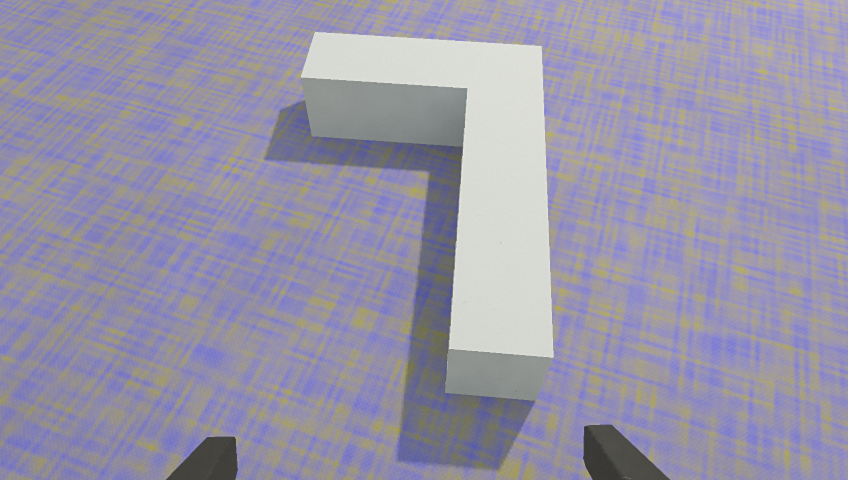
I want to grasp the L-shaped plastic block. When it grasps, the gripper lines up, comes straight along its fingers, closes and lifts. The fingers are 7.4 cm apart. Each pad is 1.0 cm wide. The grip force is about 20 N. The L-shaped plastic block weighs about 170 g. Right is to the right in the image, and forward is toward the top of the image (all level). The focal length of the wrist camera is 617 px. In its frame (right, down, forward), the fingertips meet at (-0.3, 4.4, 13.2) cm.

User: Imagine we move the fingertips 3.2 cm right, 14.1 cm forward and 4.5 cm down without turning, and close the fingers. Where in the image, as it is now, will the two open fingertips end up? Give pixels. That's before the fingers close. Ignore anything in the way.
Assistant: (403, 136) and (584, 132)

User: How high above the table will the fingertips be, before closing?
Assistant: 1.1 cm

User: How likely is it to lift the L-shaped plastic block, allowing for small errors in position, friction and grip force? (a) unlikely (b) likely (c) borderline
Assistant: b

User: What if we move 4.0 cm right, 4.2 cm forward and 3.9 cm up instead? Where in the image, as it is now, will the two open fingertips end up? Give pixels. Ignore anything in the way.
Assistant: (425, 184) and (786, 177)

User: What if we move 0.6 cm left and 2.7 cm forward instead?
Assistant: (231, 339) and (541, 331)

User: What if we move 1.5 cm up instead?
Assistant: (218, 429) and (600, 418)
